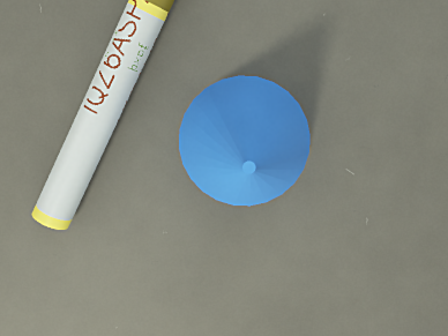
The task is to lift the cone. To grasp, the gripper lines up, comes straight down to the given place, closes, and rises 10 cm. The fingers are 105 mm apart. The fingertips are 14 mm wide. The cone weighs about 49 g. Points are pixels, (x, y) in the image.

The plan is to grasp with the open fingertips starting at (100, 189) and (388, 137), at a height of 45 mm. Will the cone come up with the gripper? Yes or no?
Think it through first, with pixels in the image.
Way in: clear.
The fingers overlap it by 15 mm from their tips.
Width at the pads: 16 mm
Once gripped, the pads press on it about 25° from head-on.
Weight: about 49 g
Center of mass: (245, 147), 1 mm horizontally from the middle of where it's gripped
The pads can hold that.
Answer: Yes
